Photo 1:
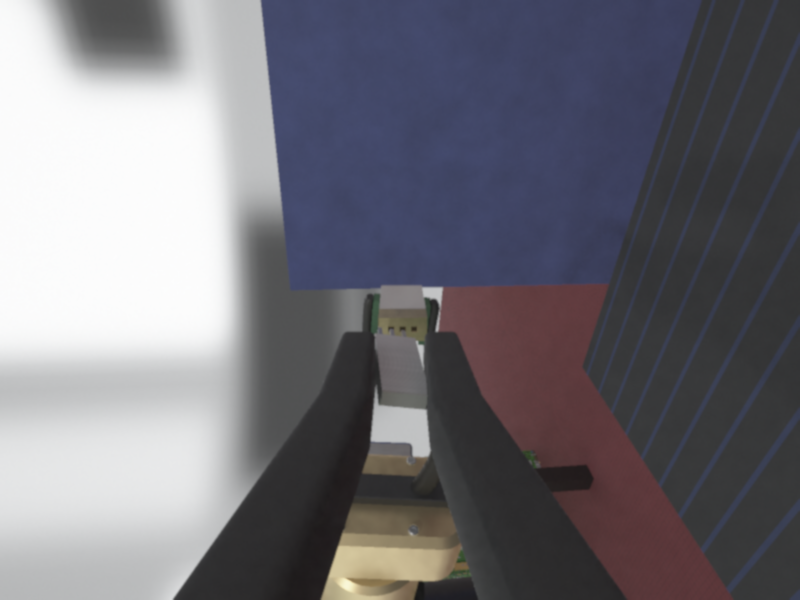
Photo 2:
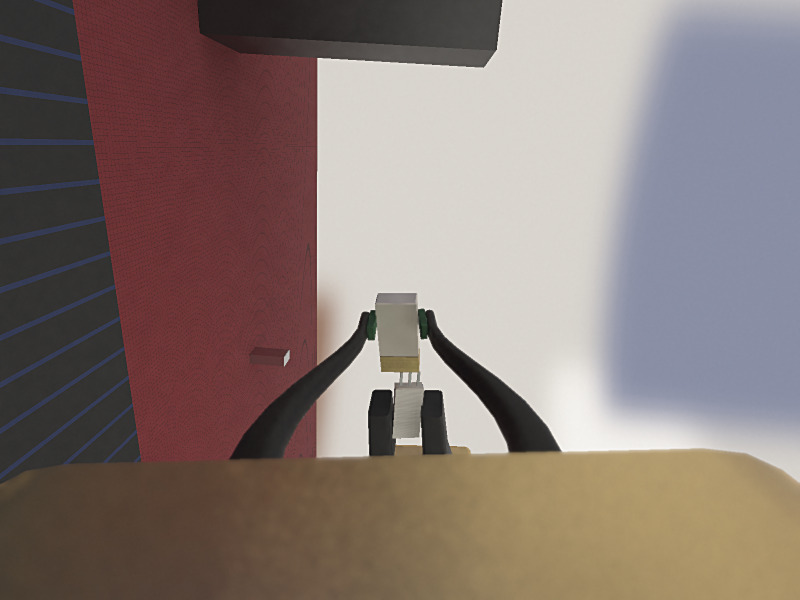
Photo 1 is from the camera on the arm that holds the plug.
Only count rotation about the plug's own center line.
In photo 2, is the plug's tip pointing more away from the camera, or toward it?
toward
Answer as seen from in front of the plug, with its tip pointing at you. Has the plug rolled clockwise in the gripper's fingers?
no
